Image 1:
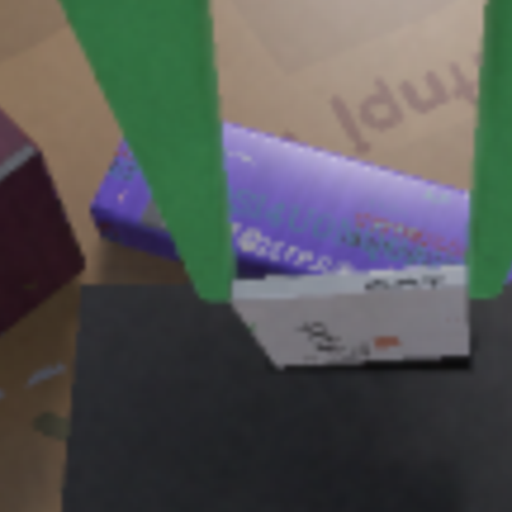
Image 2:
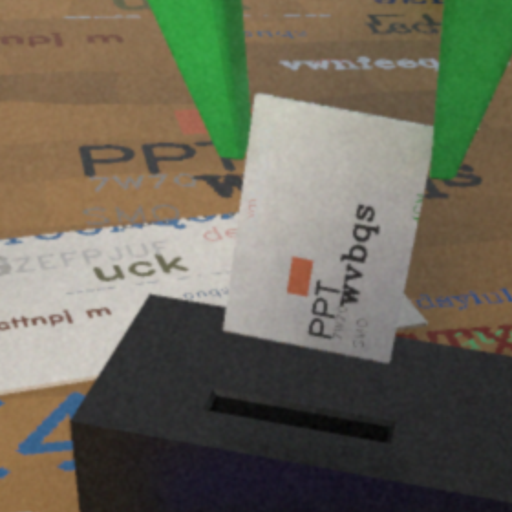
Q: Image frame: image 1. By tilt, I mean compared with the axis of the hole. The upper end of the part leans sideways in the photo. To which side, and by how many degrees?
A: Left, 4°
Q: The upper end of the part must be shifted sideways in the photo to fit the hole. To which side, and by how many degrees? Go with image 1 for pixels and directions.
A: Right, 4°
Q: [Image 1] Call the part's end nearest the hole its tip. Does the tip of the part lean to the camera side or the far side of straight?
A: It leans to the far side, by 18°.
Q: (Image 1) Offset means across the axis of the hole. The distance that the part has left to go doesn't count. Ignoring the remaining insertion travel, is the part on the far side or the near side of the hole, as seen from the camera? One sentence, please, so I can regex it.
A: It is on the near side.
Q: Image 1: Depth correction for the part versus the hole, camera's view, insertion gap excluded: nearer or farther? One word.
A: farther
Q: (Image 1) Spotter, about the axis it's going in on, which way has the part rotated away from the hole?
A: Counterclockwise
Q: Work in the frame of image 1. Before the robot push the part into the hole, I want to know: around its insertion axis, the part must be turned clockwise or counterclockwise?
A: Clockwise
